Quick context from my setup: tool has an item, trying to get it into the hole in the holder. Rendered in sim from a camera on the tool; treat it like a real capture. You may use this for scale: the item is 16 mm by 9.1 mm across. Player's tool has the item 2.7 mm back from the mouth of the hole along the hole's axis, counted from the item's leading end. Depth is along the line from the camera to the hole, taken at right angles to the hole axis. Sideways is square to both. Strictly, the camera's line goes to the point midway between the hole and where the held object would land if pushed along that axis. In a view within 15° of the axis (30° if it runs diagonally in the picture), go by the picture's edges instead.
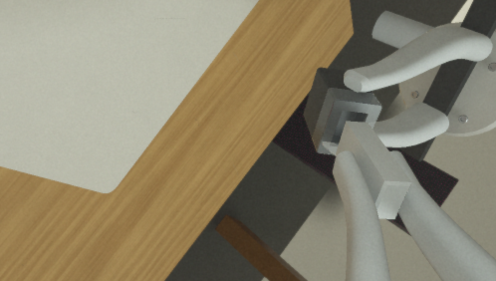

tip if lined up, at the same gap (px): (350, 133)
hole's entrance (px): (348, 130)
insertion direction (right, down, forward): [-0.01, -0.53, 0.85]
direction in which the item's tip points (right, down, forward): [-0.05, -0.50, 0.86]
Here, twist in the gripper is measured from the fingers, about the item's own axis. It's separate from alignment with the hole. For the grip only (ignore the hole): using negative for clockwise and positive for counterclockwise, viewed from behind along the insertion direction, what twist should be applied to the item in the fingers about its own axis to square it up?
6°
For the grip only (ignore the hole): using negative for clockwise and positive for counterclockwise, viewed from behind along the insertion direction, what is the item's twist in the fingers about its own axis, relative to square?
-6°
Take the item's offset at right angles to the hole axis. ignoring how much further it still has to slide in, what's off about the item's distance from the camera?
it's too far
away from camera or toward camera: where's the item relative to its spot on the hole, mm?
away from camera, 1.6 mm
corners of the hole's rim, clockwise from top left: (342, 110), (368, 113), (353, 148), (329, 145)
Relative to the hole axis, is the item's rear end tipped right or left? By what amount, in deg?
right, 3°
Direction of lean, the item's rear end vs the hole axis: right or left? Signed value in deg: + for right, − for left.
3
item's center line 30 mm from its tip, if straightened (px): (376, 187)
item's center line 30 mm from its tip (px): (380, 185)
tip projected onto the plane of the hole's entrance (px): (348, 133)
